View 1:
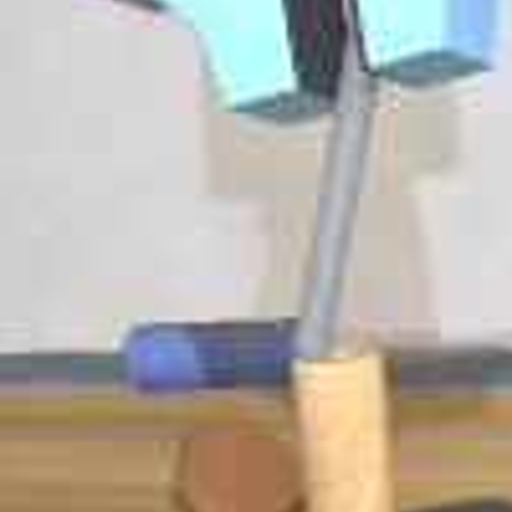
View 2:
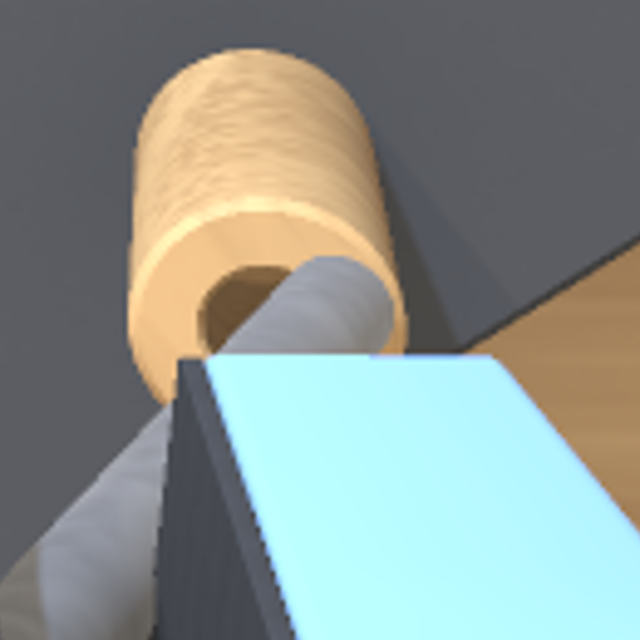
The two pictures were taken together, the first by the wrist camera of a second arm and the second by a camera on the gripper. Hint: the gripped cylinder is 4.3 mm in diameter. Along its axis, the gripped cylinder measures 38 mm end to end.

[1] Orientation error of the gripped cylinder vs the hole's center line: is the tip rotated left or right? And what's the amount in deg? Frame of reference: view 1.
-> left, 15°

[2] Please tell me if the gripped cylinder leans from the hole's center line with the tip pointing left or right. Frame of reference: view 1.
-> left

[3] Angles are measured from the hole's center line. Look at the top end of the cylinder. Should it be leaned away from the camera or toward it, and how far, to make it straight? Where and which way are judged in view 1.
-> Away from the camera, 7 degrees

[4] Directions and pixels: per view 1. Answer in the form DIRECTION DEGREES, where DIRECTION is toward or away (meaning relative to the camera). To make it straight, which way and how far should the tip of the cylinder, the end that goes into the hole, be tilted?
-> toward 7
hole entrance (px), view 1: [337, 354]
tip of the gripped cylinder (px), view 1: [310, 350]
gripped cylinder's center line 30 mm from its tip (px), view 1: [357, 92]
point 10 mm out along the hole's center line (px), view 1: [328, 267]
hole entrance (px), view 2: [266, 329]
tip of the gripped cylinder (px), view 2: [338, 309]
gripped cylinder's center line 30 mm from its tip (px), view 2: [82, 600]
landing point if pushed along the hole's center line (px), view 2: [337, 302]
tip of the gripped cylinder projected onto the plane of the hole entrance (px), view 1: [311, 357]
